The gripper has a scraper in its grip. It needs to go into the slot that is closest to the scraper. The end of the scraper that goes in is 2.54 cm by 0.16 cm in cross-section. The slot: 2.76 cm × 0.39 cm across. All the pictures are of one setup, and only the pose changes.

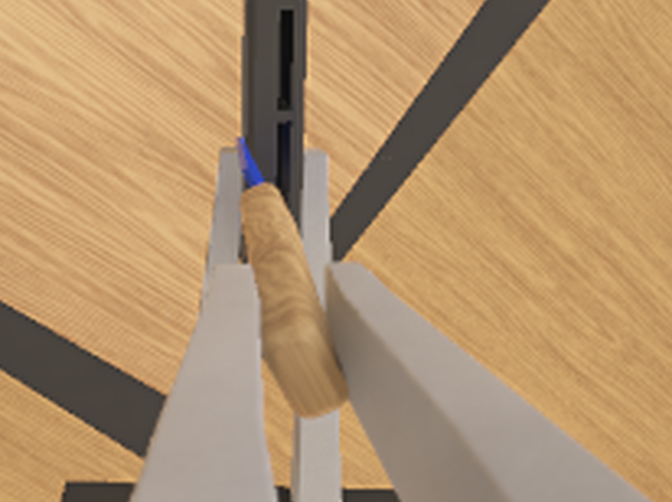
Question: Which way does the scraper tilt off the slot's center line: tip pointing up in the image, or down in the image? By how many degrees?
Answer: Up, 2°

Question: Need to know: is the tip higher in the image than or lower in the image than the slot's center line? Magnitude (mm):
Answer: 0 mm

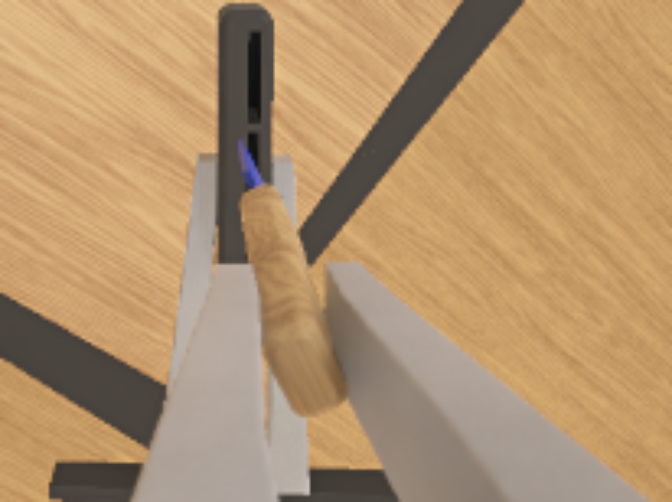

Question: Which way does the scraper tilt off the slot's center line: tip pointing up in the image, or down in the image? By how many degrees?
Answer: 0°

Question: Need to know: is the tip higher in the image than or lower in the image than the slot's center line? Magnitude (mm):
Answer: Higher, 7 mm

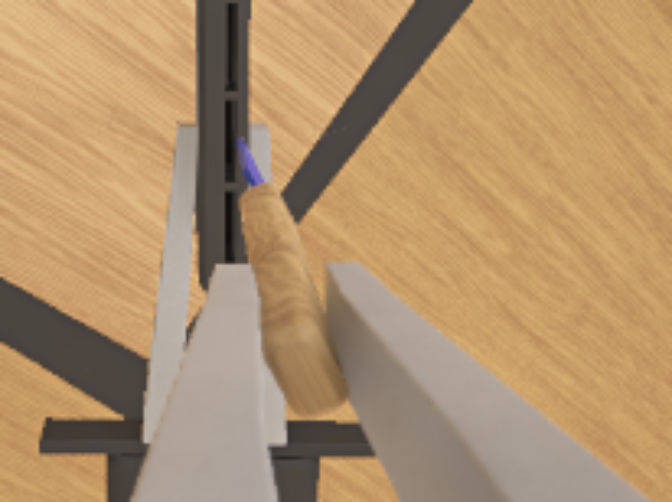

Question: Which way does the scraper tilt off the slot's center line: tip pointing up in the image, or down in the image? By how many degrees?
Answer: 0°

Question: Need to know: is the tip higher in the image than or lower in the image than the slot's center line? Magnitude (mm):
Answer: Higher, 2 mm

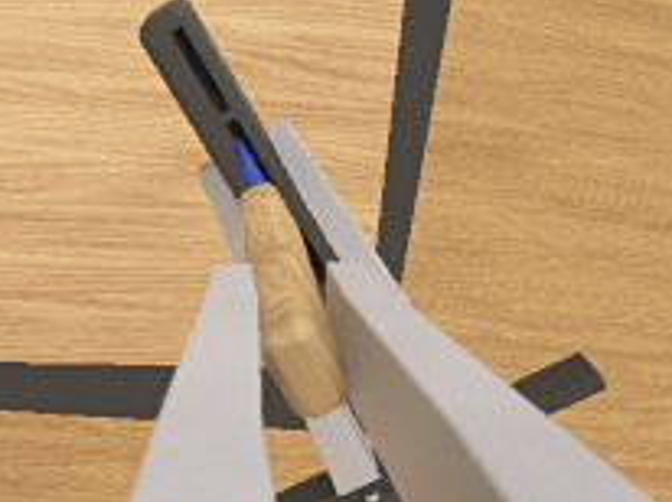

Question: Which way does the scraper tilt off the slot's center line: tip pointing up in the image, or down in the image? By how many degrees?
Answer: 0°

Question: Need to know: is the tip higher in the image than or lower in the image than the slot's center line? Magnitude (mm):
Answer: Lower, 1 mm

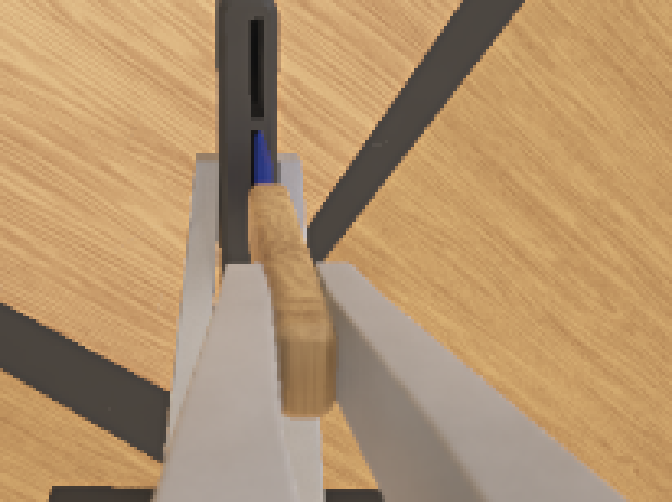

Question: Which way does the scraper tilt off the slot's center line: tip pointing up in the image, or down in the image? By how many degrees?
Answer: 0°

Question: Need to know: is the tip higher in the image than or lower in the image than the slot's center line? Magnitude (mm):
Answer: Higher, 2 mm

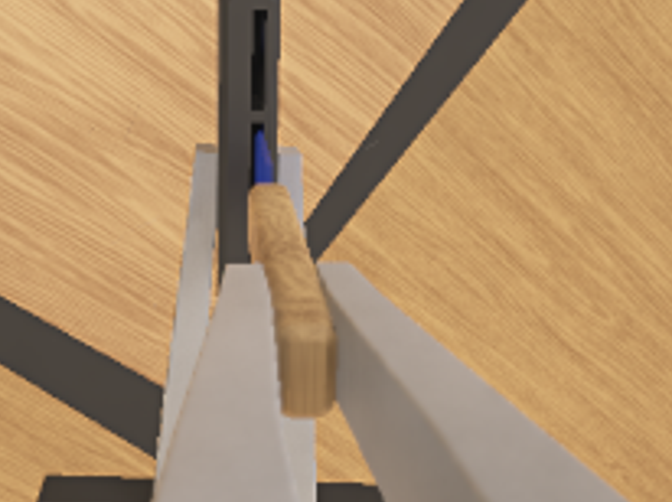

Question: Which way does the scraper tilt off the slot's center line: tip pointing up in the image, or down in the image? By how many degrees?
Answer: 0°

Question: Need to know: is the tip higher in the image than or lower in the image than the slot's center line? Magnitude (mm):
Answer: 0 mm
